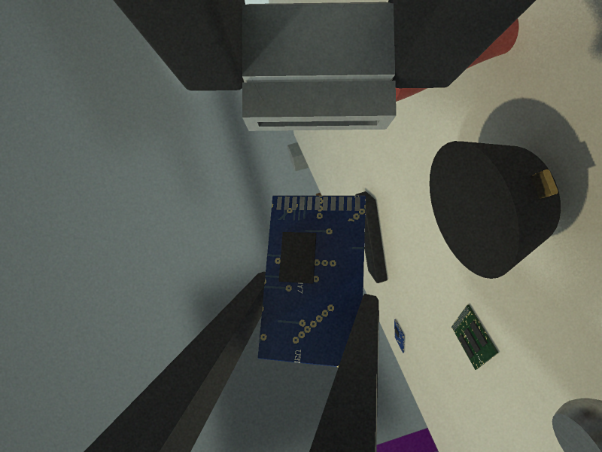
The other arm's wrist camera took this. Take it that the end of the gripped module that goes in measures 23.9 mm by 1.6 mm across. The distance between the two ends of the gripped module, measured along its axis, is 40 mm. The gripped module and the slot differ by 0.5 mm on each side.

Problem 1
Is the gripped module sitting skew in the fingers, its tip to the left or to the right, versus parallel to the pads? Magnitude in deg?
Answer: 9° left
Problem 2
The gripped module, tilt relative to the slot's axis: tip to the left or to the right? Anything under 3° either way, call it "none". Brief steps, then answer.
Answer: Tip at [318, 196]
30 mm back along its center line: [311, 317]
If it were straight, that would be at [319, 314]
The difference has a component of 8.5 px to the left
At about 4.1 px/mm, that's 8.5 / 4.1 = 2.1 mm
Its back end leans asin(2.1 / 30) = 4° that way, so its tip points to the right
Answer: right
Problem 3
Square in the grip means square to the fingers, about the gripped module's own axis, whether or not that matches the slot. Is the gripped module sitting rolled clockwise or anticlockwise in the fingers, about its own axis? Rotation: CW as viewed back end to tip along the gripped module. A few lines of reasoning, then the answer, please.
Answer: Across its tip, its midline runs from [273, 196] to [365, 196]
Square in the fingers, that would run from [276, 198] to [364, 193]
So it's rolled about 10° clockwise
Answer: clockwise
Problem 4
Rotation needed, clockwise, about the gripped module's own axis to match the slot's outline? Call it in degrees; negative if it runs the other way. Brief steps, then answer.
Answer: Across its tip, its midline runs from [273, 196] to [365, 196]
Matched to the slot, that would run from [271, 193] to [364, 199]
So it's rolled about 11° anticlockwise
Answer: 11
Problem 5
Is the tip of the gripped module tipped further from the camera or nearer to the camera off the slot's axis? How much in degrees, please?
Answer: 10° further
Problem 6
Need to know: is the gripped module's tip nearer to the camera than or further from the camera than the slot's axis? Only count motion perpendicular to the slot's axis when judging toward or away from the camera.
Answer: further
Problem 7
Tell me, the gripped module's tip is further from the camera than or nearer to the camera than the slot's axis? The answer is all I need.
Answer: further
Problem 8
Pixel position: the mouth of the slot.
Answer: [318, 123]
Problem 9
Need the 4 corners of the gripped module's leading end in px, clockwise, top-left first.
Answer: [272, 195], [365, 195], [365, 197], [274, 197]
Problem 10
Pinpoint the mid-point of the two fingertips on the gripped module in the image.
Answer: [317, 288]
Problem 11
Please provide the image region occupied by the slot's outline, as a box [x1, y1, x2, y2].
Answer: [257, 120, 379, 126]
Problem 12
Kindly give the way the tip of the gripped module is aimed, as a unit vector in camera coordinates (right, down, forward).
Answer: [0.07, -0.97, 0.23]
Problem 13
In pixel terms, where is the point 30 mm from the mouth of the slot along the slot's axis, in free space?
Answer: [320, 269]
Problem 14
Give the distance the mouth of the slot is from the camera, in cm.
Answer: 7.2 cm
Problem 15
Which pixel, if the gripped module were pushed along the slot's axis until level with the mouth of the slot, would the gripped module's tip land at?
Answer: [317, 147]
